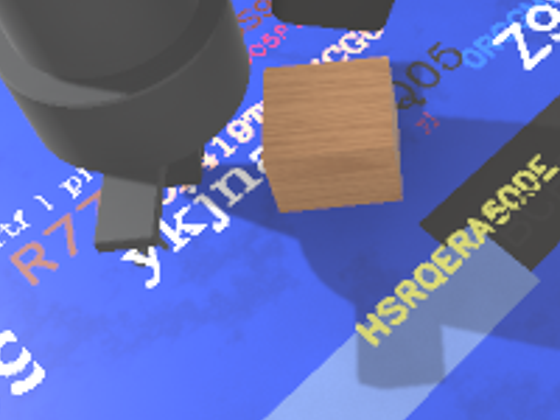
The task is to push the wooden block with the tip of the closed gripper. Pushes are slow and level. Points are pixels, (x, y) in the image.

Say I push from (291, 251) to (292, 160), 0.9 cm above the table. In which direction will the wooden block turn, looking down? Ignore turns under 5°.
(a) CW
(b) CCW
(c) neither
a
